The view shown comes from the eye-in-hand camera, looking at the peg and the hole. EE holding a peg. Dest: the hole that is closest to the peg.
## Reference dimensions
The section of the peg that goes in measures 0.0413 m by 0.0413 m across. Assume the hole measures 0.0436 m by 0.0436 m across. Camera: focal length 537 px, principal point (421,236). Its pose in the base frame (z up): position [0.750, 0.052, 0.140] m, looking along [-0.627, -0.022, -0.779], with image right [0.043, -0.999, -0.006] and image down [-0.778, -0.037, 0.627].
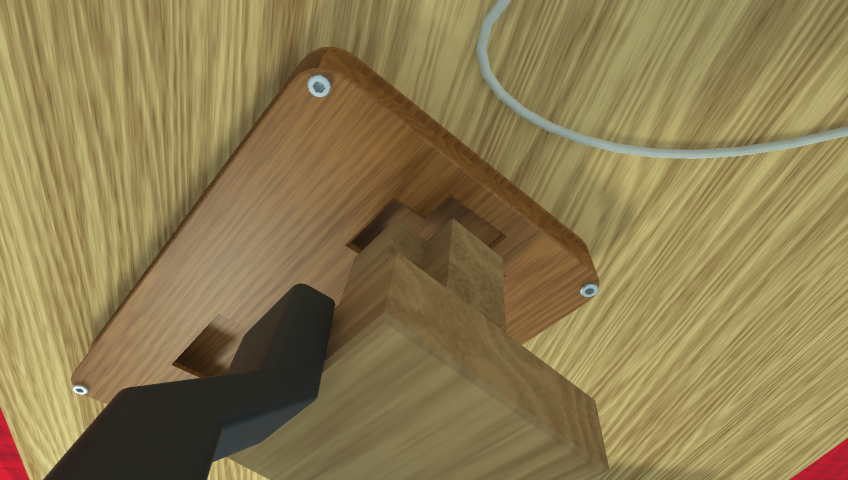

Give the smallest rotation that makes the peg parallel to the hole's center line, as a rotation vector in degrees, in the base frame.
[5, -4, 0]
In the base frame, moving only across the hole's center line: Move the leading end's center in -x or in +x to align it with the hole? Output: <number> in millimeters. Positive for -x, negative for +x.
-0.2
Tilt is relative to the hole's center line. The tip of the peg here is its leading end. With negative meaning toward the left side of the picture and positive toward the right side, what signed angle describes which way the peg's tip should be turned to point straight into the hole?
-5.1°
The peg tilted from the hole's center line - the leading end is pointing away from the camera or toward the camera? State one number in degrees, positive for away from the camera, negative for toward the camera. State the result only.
4.2
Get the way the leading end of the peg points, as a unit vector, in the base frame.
[-0.07, -0.09, -0.99]
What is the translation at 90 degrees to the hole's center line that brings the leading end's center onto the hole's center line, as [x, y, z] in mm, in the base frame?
[0.2, 0.5, 0.0]
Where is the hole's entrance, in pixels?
(427,260)
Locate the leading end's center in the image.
(429,278)
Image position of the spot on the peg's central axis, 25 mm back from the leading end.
(420,339)
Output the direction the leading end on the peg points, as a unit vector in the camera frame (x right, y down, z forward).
[0.10, -0.57, 0.82]
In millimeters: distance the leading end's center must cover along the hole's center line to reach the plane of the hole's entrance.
7.9 mm
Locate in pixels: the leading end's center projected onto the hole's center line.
(427,278)
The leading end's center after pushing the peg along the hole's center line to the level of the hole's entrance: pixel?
(428,261)
